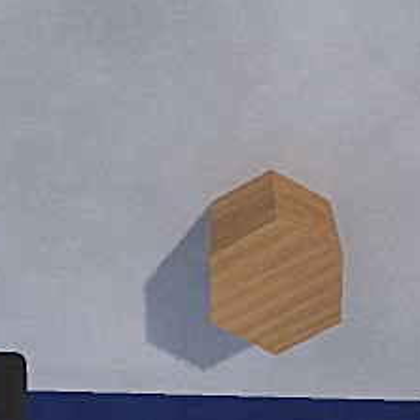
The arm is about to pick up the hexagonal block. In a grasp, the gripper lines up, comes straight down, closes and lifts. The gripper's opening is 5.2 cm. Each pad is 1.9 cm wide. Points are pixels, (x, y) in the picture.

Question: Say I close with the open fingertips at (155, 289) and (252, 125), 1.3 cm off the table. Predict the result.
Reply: A finger catches its edge, and pushes it aside.
